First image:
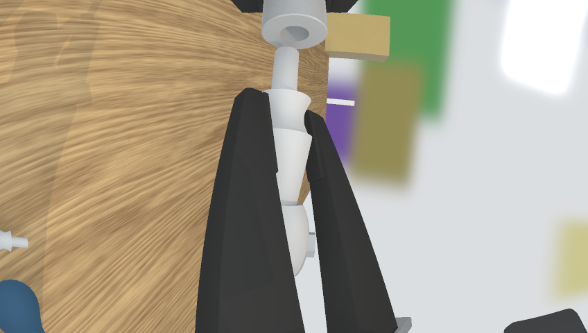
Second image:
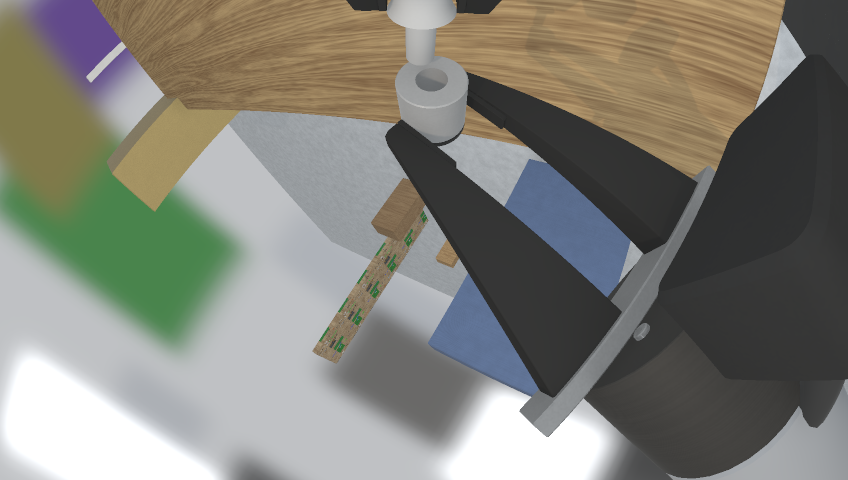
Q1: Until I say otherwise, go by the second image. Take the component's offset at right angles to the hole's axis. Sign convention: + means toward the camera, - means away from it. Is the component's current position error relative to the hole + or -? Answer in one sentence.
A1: The error is -.
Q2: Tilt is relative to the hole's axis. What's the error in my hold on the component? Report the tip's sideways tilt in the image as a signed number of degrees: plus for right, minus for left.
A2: -5°
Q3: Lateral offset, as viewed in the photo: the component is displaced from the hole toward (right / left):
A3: Left
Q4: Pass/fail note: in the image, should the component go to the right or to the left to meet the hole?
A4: To the right
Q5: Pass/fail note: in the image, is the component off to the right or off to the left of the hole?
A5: Off to the left
